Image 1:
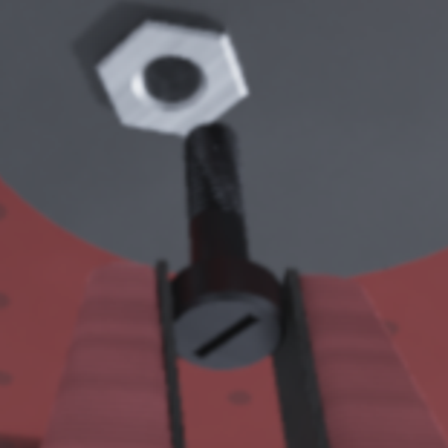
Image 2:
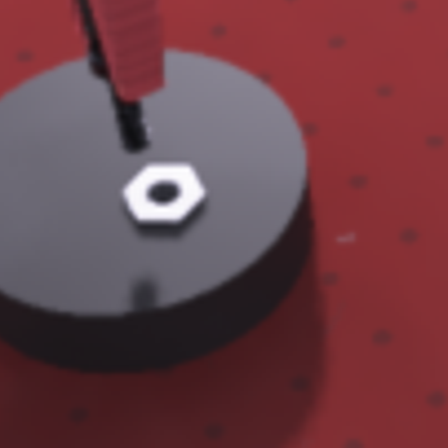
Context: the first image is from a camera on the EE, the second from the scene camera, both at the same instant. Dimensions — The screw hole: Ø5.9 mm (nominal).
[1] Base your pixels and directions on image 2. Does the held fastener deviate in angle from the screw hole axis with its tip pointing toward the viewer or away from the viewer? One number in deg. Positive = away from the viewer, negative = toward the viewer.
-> -4
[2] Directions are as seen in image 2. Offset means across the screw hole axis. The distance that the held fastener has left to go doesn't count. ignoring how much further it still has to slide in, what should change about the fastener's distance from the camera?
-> make it closer
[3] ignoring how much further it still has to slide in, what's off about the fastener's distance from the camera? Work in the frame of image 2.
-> it's too far
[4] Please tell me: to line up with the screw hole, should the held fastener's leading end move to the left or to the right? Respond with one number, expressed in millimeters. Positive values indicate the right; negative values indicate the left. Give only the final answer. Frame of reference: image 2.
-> 3.1
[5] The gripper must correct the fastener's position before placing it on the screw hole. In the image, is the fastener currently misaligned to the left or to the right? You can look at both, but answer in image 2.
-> To the left
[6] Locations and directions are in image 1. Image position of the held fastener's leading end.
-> x=210, y=140
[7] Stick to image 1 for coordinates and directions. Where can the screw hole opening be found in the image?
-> x=170, y=83
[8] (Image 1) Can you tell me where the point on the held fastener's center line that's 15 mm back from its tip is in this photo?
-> x=219, y=261
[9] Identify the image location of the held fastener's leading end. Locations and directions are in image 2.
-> x=136, y=144
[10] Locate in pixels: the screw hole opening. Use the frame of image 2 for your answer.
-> x=163, y=191
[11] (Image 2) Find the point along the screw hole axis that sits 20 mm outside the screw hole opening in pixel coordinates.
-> x=148, y=112
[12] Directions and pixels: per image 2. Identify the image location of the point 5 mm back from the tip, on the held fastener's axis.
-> x=131, y=123
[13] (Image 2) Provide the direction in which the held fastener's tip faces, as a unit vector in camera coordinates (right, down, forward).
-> [0.08, 0.77, 0.63]
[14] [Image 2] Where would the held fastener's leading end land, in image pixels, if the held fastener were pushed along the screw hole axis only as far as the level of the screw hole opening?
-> x=144, y=183
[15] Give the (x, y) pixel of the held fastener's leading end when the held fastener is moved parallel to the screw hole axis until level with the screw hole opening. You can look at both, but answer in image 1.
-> x=213, y=71
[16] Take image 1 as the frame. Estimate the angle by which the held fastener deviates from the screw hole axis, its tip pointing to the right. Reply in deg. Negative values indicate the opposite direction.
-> -4
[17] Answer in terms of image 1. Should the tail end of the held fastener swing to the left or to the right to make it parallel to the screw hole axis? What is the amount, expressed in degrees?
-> 4° left
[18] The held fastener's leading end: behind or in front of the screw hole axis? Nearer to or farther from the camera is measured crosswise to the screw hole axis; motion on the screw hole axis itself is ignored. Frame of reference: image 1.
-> in front
